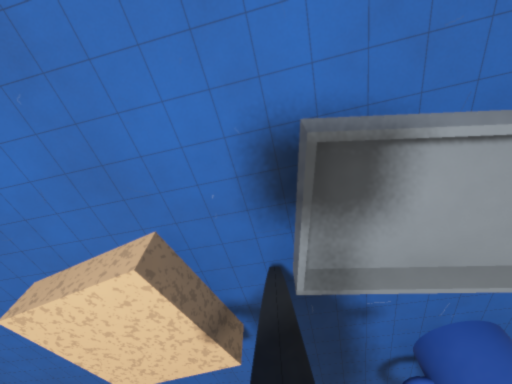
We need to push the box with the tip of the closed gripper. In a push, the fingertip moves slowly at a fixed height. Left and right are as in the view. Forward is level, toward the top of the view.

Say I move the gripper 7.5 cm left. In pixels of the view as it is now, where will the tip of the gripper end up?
(156, 266)

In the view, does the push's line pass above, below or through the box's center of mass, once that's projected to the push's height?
Above it

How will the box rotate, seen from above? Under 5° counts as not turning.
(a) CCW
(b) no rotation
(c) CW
a
